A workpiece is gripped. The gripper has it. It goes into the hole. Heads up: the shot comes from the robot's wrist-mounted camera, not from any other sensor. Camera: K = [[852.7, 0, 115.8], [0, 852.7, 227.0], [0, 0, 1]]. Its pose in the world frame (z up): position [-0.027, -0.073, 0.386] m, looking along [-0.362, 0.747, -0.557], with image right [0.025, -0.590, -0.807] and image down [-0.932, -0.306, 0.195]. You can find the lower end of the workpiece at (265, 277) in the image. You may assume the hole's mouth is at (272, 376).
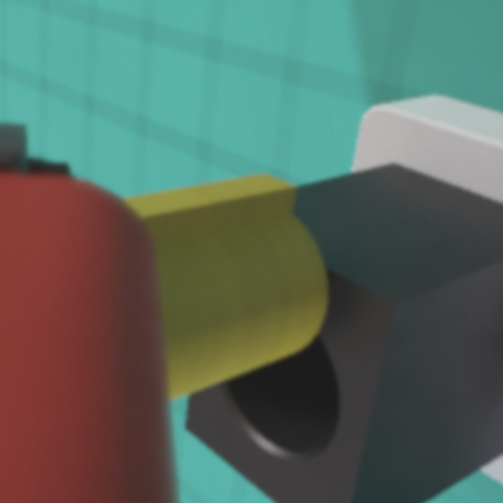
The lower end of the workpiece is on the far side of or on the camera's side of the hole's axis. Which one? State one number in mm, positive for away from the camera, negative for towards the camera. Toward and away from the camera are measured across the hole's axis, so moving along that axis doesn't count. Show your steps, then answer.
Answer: Tip at (265, 277), hole at (272, 376)
Gap along the axis ≈ 4.2 mm
Pushed straight in, it lands at (282, 271)
Its miss has a component of 47.5 px towards the camera
Scale that way ≈ 3.68 px/mm
Offset = 47.5 / 3.68 = 12.9 mm
=> -12.9
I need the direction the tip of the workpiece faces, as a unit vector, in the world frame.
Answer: [-0.06, 0.07, -1.00]
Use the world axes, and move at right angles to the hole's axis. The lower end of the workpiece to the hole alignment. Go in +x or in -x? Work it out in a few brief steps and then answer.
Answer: Move down in the image ≈ 17.1 mm, along [-0.79, -0.61, 0.00]
Move away from the camera ≈ 12.9 mm, along [-0.61, 0.79, 0.00]
x: 17.1 × -0.79 + 12.9 × -0.61 = -21.4 mm
=> -x
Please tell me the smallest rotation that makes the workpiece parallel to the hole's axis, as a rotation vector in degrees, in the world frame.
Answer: [-4, -4, 0]
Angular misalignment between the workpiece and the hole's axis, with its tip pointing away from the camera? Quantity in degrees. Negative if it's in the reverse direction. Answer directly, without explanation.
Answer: +5
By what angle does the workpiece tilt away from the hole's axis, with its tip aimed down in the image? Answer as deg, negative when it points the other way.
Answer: 0
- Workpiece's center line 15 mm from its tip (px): (206, 294)
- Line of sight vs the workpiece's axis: 42°
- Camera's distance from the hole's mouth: 16.6 cm
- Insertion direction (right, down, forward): [0.81, -0.20, 0.56]
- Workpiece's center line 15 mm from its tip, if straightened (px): (201, 297)
